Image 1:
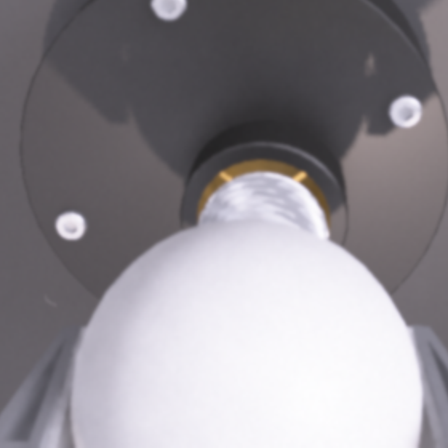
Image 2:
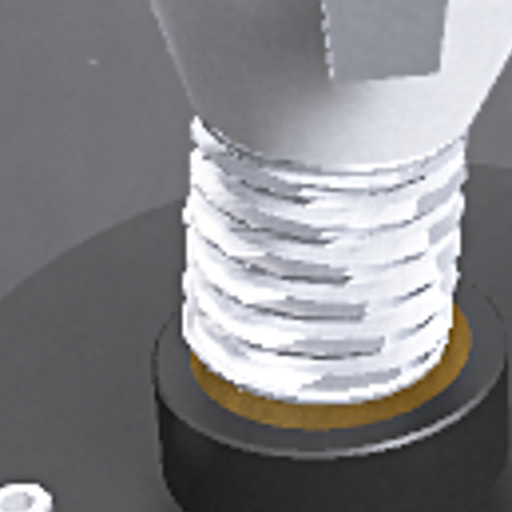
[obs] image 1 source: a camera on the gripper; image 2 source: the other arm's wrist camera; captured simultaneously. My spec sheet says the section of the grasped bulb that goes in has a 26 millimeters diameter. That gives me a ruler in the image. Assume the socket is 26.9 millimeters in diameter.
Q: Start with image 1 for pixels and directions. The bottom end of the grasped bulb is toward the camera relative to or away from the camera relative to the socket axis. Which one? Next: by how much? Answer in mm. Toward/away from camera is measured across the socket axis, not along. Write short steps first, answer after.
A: Image 1: leading end at [262, 229], socket at [263, 220]
Image 2: leading end at [317, 332], socket at [331, 343]
Let g be the gap along the axis, d the offset away from image 1's camera, and s the offset to the right in image 1
s ≈ 0.1 mm
In image 1 it looks 1.8 mm out along the axis: 0.49 g + 0.87 d = 1.8
In image 2 it looks 1.2 mm out along the axis: 0.82 g - 0.57 s = 1.2
Solving: g = 1.5 mm, d = 1.2 mm
Answer: away, 1.2 mm
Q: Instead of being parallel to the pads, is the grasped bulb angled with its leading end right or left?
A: right
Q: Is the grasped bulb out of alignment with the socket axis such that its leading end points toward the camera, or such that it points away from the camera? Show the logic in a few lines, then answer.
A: Leading end at [262, 229]
50 mm back along its center line: [248, 370]
If it were straight, that would be at [244, 402]
The difference has a component of 31.0 px toward the camera
At about 5.64 px/mm, that's 31.0 / 5.64 = 5.5 mm
Its back end leans asin(5.5 / 50) = 6° that way, so its leading end points away from the camera
Answer: away
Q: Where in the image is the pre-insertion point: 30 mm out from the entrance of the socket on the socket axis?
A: [254, 308]
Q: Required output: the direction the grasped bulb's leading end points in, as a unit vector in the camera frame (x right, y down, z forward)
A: [0.06, -0.22, 0.97]
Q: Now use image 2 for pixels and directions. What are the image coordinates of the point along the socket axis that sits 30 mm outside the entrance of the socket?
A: [314, 67]
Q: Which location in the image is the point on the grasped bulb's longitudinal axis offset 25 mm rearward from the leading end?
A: [333, 103]
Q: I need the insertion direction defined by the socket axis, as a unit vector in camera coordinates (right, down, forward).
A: [0.00, 0.89, 0.45]
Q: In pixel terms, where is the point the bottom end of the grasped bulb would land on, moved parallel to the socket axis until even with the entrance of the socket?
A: [317, 344]
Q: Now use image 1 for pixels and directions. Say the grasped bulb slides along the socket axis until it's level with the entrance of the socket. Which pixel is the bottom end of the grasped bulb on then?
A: [263, 226]
